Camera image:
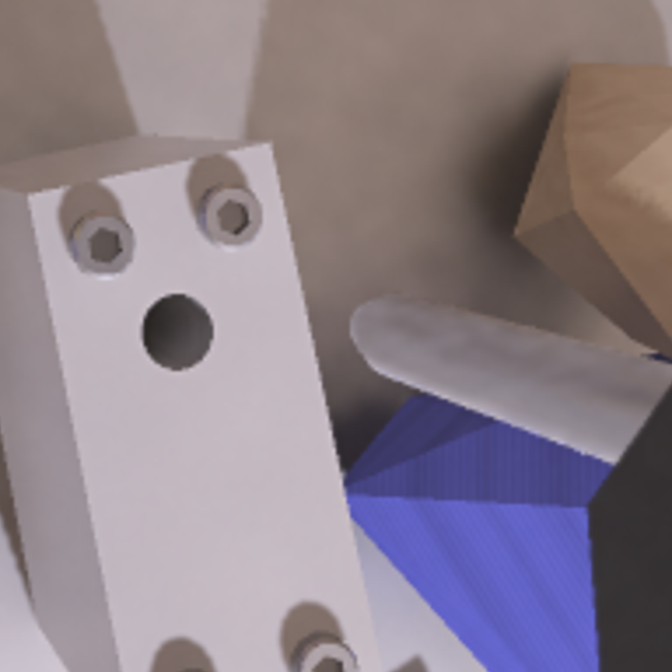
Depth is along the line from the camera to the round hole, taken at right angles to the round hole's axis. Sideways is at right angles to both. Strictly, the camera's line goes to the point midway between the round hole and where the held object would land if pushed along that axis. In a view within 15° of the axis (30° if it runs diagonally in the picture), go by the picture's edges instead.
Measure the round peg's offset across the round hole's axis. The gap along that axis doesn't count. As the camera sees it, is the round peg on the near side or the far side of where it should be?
the far side
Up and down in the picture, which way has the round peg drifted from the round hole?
Up
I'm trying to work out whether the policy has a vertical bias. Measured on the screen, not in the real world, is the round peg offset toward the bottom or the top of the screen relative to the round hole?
Top
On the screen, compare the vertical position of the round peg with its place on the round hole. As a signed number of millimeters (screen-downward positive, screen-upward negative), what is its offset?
-6.0 mm
